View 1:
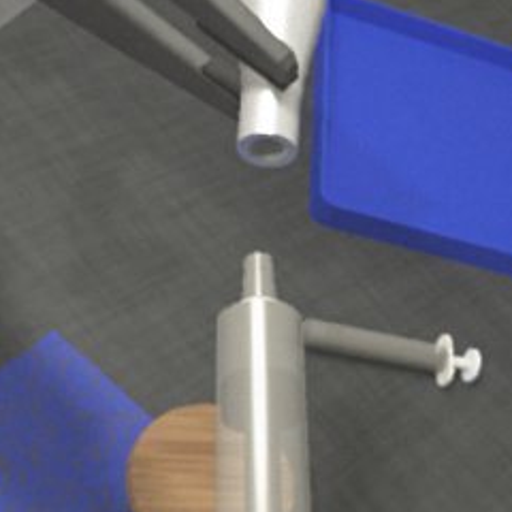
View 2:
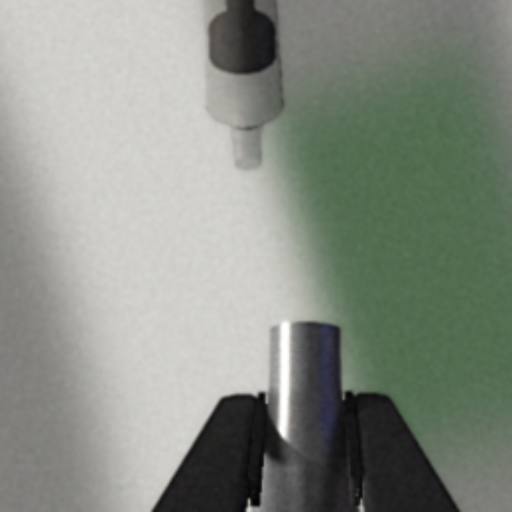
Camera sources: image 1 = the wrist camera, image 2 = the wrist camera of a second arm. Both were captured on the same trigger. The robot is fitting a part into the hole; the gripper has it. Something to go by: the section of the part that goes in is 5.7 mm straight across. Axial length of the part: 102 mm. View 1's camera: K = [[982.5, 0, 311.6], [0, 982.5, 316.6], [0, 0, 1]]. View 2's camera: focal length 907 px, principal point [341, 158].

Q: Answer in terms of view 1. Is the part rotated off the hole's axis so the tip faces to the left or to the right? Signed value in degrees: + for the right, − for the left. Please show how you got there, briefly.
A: Tip at [258, 260]
30 mm back along its center line: [261, 427]
If it were straight, that would be at [244, 431]
The difference has a component of 16.8 px to the right
At about 6.52 px/mm, that's 16.8 / 6.52 = 2.6 mm
Its tail end leans asin(2.6 / 30) = 5° that way, so its tip points to the left
Answer: -5
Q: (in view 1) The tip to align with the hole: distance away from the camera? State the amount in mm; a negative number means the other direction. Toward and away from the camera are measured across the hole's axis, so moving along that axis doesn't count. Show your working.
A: View 1: tip at [258, 260], hole at [267, 150]
View 2: tip at [248, 164], hole at [305, 329]
Let g be the gap along the axis, d the offset away from view 1's camera, and s the offset to the right in view 1
s ≈ 0.1 mm
In view 1 it looks 18.2 mm out along the axis: 0.83 g + 0.56 d = 18.2
In view 2 it looks -9.7 mm across the axis (right is positive): 1.0 d + 0.05 s = -9.7
Solving: g = 28.5 mm, d = -9.7 mm
Answer: 9.7
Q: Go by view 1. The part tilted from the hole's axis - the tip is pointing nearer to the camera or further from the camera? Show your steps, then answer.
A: If it were straight, the part would be seen about 62° from end-on
It's seen about 58° from end-on
Its tail end leans 62 - 58 = 4° nearer to the camera, so its tip points further from the camera
Answer: further
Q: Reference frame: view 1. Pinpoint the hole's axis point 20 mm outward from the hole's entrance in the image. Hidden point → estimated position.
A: [259, 243]
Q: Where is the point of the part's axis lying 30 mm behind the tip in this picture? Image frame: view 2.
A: [241, 23]
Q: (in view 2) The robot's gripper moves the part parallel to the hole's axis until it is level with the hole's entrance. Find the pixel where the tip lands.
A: [243, 331]
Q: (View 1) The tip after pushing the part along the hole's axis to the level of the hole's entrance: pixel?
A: [270, 119]
